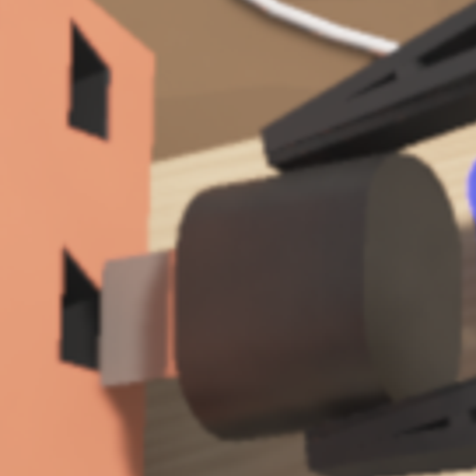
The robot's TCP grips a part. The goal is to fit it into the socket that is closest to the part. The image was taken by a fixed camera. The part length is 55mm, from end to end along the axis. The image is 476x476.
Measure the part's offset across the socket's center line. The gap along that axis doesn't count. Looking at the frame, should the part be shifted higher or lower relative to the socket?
Higher
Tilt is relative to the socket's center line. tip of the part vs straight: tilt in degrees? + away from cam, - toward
+6°
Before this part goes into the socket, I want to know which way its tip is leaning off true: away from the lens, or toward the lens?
Away from the lens
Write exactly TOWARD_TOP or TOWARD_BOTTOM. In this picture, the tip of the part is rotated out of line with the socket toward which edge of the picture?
TOWARD_TOP
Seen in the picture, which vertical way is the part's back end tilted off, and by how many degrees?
Down, 9°
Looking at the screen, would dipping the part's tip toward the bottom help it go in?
Yes
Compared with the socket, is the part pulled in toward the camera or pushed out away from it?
Pushed out
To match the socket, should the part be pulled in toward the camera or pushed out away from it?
Pulled in
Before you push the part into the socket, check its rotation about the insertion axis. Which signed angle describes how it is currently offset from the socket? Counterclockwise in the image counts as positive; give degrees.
+14°
